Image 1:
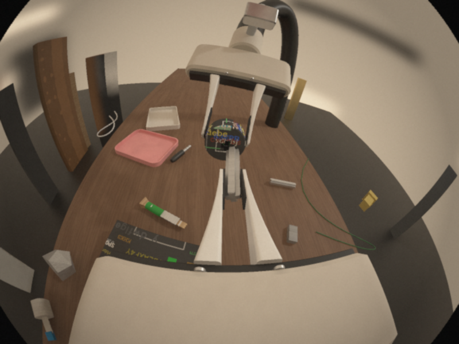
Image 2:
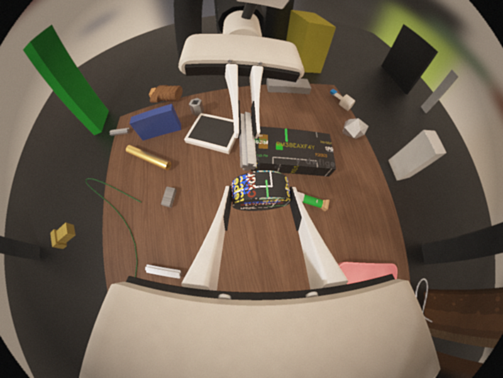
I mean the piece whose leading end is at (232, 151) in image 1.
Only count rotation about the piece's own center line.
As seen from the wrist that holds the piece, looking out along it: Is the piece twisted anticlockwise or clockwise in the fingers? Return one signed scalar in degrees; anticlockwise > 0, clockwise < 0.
13
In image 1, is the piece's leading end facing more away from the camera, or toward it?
away
